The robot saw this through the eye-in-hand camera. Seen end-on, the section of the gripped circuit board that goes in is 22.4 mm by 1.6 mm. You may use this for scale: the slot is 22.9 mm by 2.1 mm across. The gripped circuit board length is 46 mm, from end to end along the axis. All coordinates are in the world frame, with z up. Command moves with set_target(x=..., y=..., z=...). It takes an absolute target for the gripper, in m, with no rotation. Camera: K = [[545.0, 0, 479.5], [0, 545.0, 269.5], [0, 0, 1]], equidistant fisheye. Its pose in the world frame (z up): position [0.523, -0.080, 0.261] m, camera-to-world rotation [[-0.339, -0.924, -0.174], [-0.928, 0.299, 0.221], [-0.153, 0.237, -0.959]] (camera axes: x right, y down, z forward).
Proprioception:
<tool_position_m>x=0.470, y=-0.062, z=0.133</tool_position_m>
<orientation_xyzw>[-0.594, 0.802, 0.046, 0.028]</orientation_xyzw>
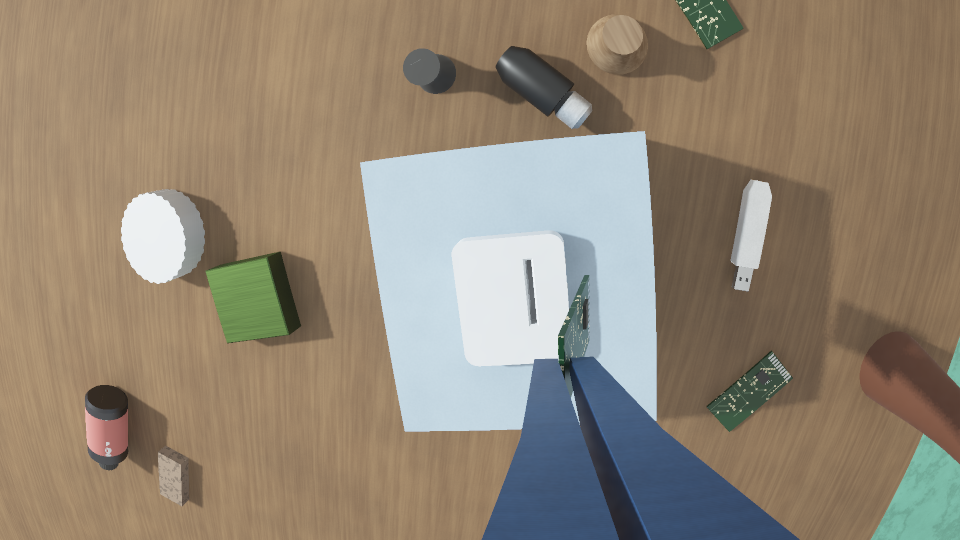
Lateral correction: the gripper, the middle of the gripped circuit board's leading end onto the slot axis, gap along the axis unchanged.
set_target(x=0.477, y=-0.044, z=0.133)
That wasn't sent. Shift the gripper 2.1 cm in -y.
set_target(x=0.470, y=-0.083, z=0.133)
